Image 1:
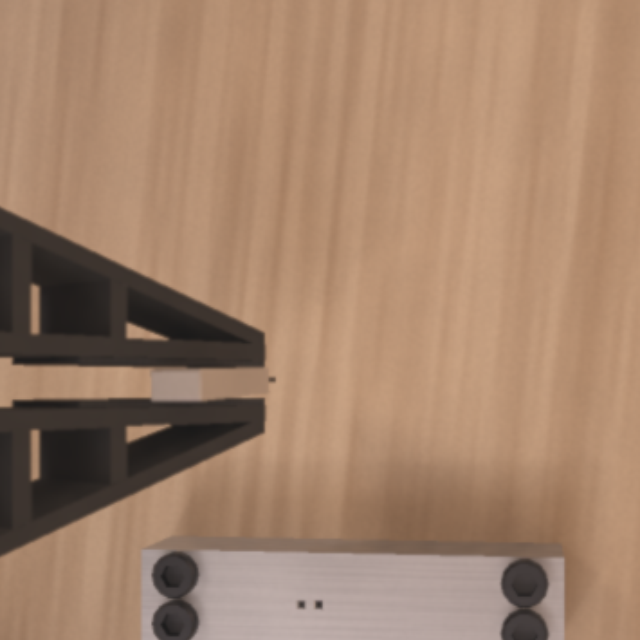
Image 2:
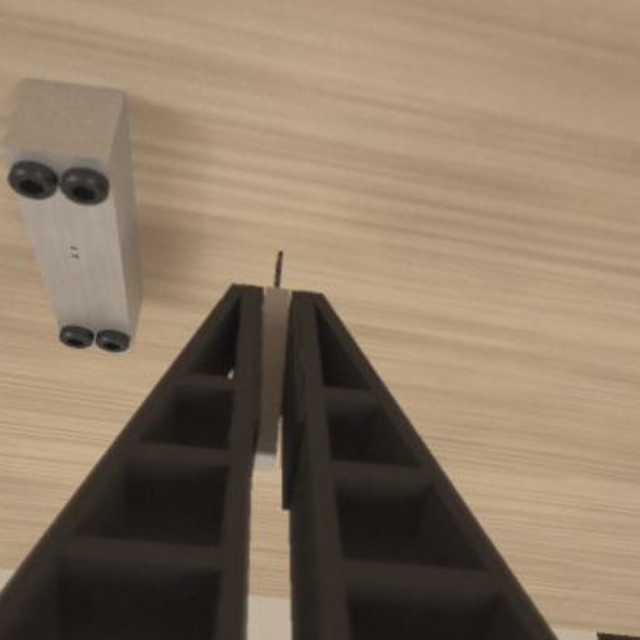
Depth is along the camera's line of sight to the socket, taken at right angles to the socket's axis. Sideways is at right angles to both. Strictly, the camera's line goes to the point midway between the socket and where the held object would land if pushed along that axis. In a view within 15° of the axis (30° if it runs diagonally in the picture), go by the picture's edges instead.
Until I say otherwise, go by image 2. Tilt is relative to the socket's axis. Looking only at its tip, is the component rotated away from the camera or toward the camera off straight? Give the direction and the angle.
Away from the camera, 3°
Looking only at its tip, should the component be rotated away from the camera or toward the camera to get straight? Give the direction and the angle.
Toward the camera, 3°
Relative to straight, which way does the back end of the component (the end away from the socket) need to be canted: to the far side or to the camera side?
Far side
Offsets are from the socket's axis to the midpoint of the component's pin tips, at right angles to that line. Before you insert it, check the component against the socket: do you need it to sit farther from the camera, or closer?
Farther
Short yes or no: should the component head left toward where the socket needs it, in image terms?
Yes
